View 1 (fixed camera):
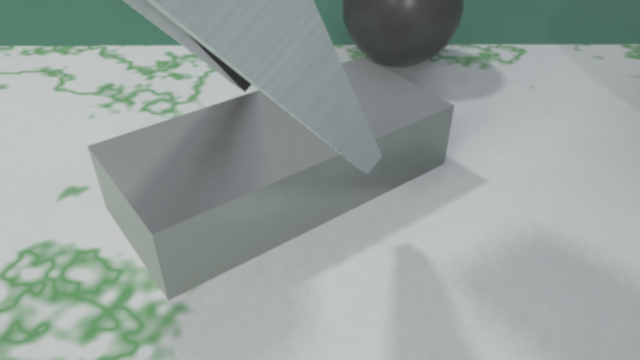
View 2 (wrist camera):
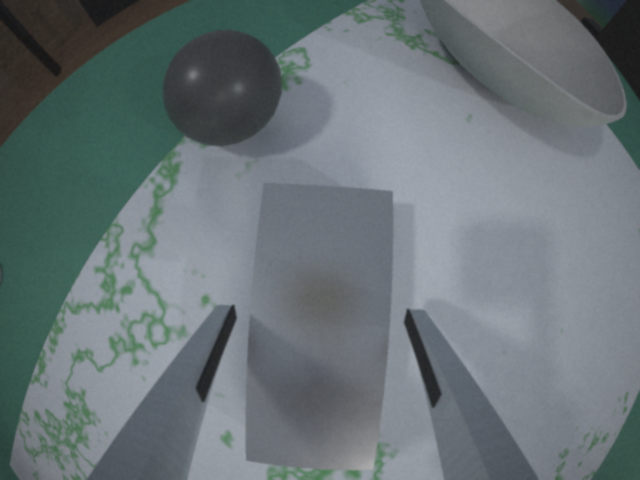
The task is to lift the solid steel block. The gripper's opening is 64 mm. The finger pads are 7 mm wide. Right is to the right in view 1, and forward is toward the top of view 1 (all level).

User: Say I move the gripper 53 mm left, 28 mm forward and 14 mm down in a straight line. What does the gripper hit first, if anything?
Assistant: The solid steel block
